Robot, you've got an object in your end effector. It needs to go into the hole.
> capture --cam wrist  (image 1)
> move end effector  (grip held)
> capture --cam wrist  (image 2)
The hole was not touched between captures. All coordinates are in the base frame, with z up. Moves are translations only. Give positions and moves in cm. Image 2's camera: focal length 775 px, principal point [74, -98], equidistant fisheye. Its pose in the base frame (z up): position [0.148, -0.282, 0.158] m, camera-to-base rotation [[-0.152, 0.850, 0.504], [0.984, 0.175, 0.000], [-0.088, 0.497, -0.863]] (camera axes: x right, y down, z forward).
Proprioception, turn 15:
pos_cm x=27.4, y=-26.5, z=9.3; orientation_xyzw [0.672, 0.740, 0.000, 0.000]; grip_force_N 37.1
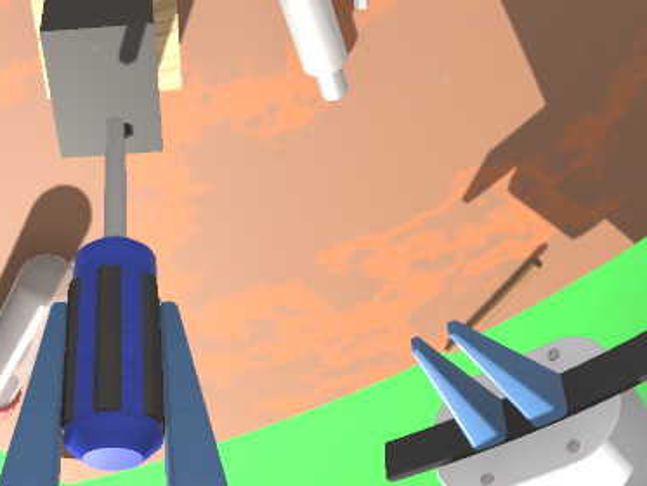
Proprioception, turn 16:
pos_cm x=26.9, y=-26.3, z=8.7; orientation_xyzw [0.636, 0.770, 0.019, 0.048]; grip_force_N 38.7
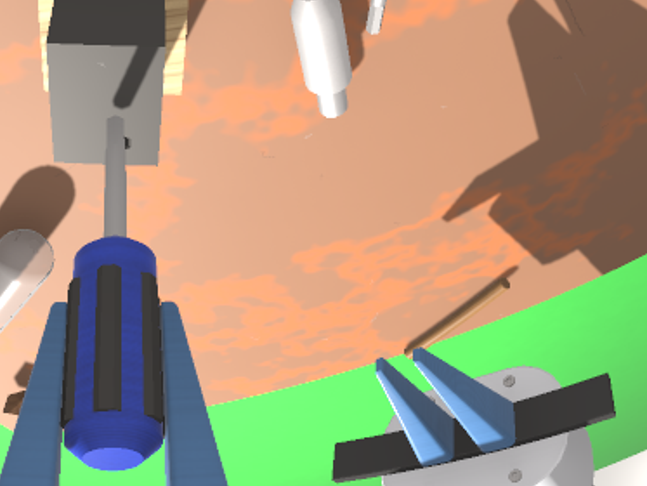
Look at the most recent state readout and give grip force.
38.7 N
